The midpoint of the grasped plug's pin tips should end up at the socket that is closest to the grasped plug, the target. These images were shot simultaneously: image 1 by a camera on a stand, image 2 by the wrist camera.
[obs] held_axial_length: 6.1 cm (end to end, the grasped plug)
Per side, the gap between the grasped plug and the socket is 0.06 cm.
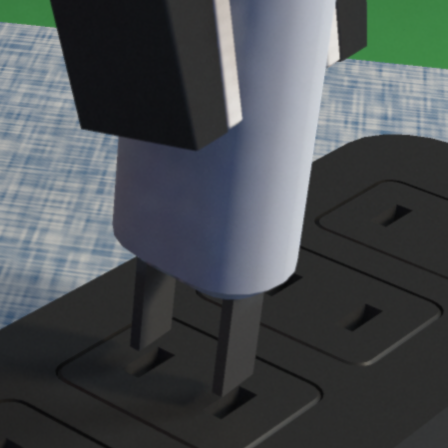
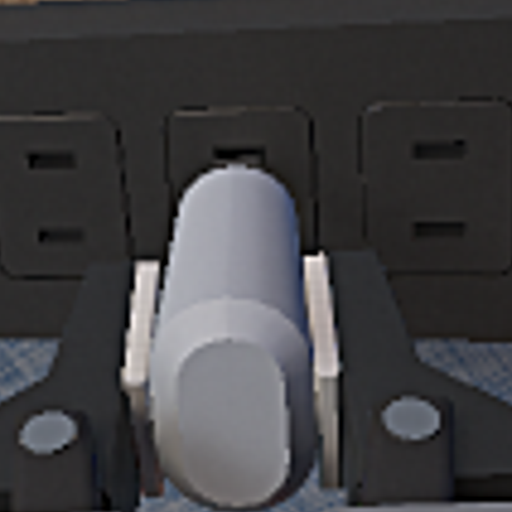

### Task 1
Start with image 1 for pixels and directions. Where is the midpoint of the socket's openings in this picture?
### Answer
[188, 381]

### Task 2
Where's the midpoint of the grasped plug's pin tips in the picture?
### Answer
[190, 362]

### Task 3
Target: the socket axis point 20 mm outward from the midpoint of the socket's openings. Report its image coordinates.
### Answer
[203, 240]

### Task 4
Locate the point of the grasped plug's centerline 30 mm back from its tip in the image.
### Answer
[212, 155]

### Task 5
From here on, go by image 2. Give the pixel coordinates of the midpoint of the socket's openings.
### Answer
[242, 195]

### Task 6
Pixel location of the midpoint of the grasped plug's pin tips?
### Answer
[240, 203]

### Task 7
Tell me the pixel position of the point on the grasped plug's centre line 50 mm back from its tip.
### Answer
[234, 367]

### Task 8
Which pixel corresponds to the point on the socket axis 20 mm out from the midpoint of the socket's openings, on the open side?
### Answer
[227, 254]

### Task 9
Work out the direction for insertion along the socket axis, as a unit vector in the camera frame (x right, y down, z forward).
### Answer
[0.15, -0.31, 0.94]

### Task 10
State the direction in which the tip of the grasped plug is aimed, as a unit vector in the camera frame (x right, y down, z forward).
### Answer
[0.06, -0.24, 0.97]

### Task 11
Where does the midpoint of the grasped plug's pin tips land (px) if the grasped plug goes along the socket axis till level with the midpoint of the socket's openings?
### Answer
[242, 195]

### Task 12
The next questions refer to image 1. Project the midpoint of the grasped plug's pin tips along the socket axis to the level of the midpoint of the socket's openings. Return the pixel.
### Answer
[188, 381]

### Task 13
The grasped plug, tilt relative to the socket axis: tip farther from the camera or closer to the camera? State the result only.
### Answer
farther

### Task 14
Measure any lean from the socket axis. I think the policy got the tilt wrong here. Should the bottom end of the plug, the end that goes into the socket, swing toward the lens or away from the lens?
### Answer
toward

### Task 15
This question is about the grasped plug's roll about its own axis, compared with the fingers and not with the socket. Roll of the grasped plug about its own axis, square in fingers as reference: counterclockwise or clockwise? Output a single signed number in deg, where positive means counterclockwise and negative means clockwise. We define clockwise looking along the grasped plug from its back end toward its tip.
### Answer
0

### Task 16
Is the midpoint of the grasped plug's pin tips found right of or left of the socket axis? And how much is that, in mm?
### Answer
0 mm
